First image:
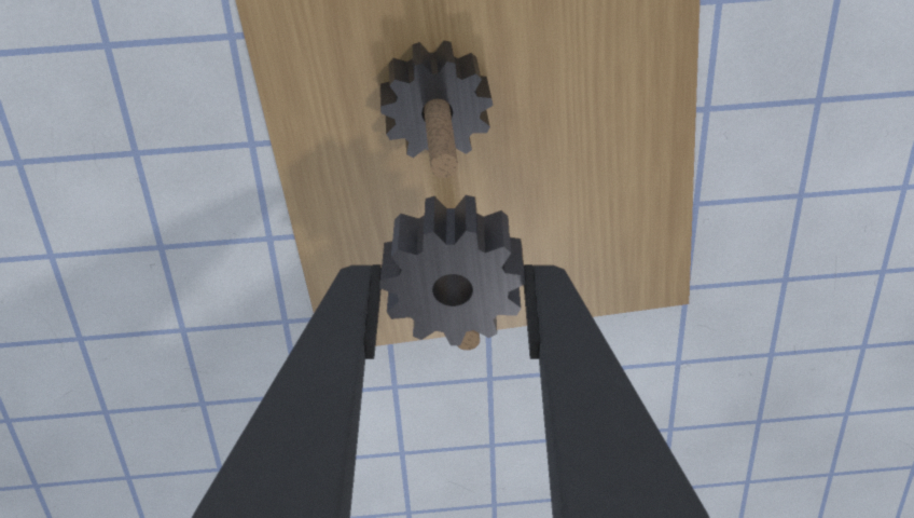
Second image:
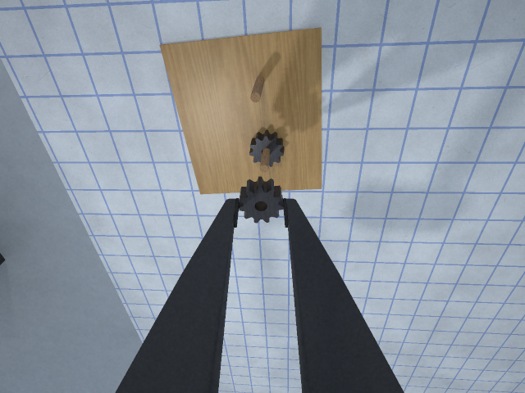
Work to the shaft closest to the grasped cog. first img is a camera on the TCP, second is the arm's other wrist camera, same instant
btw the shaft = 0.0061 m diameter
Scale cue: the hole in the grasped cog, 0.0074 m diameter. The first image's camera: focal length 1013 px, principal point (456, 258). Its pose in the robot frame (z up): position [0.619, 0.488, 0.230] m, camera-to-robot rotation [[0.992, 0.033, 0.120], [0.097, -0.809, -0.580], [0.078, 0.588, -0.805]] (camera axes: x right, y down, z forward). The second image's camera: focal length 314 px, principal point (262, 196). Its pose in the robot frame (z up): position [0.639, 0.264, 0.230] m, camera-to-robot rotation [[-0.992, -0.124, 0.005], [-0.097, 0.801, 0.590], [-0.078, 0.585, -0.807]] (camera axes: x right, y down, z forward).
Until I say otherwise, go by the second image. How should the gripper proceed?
Swing the grasped cog's rear end 4 deg left, pivoting on its leading end. Then slide it straight on.
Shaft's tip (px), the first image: (444, 166)
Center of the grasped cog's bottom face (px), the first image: (452, 252)
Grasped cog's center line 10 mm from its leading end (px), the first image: (452, 284)
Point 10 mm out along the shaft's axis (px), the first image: (447, 191)
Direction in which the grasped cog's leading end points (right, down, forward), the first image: [0.00, -0.59, 0.81]
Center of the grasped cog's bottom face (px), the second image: (261, 194)
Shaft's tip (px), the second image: (264, 168)
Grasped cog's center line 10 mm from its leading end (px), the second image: (261, 204)
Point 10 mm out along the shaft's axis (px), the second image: (262, 176)
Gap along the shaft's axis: 32 mm
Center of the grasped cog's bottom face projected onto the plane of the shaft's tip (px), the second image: (264, 168)
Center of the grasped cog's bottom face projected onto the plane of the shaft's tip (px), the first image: (442, 167)

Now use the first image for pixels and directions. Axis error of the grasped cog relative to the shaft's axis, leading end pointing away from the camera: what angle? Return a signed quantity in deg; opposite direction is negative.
1
